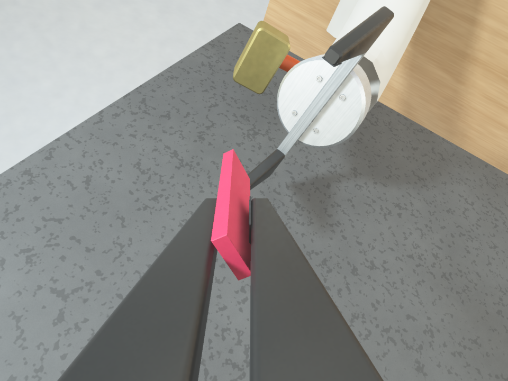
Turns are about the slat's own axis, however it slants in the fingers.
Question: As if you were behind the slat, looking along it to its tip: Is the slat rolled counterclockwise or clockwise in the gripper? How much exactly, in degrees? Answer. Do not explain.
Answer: 26° counterclockwise

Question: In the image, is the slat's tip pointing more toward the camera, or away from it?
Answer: away
